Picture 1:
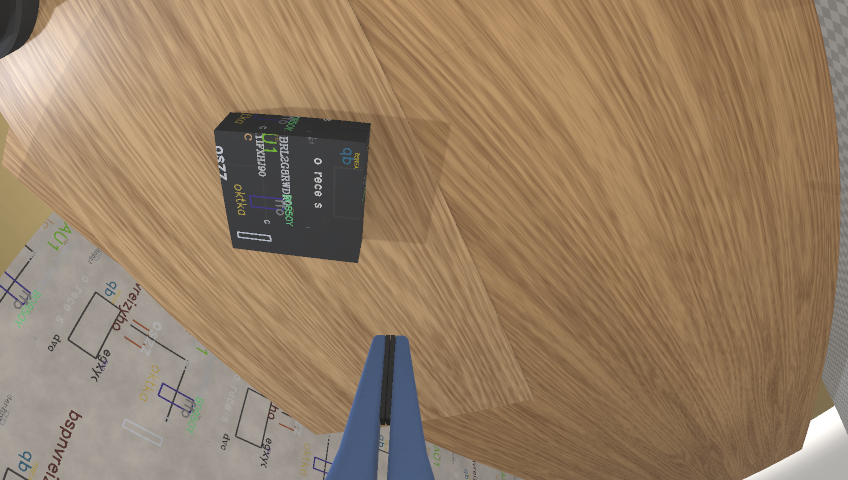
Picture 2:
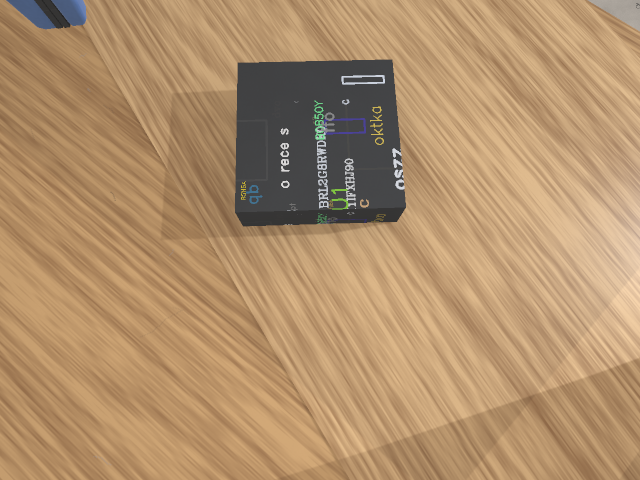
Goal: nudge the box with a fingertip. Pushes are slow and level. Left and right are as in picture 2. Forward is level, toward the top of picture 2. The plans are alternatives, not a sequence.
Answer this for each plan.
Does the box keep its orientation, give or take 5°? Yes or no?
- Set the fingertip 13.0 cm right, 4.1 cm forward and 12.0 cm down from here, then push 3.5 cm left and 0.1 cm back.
Yes
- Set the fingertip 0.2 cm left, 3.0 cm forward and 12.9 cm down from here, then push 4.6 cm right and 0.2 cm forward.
Yes
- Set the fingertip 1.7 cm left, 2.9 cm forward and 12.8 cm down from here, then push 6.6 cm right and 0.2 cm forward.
Yes
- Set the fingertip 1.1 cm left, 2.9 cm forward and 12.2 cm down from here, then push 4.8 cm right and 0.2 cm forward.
Yes
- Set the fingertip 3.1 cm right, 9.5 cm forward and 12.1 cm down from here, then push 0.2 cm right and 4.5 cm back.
No
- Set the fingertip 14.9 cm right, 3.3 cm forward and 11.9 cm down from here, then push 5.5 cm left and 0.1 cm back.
Yes
